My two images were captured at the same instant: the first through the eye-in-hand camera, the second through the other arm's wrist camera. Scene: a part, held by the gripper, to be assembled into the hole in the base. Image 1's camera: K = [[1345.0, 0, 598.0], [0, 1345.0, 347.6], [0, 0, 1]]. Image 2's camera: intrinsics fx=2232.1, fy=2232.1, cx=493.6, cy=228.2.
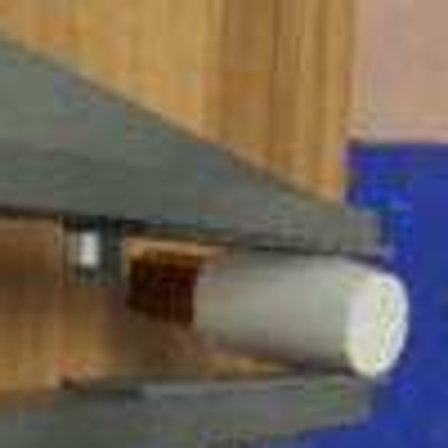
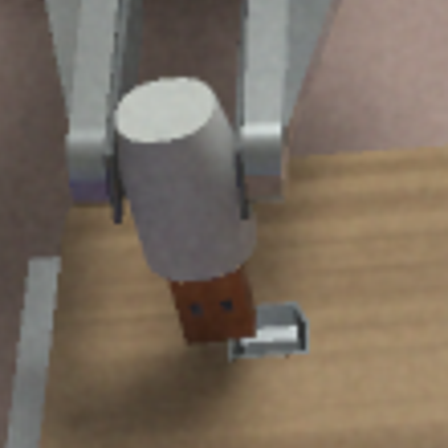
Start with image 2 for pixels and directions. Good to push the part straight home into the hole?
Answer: No. Tilt the part's tail end 4° right, pivoting on its leading end. Move the part 5.2 mm right and 2.7 mm away from the camera. Then push it straight in.
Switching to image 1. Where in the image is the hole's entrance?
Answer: (95,237)
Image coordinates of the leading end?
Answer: (150,283)
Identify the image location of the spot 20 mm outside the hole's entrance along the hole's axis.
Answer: (232,247)
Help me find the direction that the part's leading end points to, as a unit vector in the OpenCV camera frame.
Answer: [-0.89, -0.16, 0.42]
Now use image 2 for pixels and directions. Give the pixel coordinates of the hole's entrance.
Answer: (269,330)
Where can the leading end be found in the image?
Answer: (222,320)
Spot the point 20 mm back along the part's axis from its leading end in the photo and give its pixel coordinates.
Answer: (187,192)
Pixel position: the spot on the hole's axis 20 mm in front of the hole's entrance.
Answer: (249,205)
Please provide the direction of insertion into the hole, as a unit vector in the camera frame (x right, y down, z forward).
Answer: [0.04, 0.73, 0.68]
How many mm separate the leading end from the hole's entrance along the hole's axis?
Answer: 5.4 mm
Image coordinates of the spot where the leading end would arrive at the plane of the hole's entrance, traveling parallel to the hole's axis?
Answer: (228,353)
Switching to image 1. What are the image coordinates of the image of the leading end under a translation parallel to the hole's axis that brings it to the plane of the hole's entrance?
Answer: (114,279)
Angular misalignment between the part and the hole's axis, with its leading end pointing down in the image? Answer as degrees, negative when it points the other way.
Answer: -4
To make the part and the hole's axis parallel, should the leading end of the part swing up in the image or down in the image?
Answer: down
